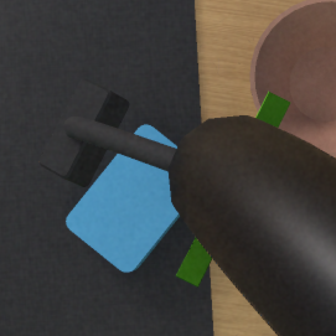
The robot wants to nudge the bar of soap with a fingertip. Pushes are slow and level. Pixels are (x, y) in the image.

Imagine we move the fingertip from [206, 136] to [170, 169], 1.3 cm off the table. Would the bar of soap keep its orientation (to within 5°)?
Yes.
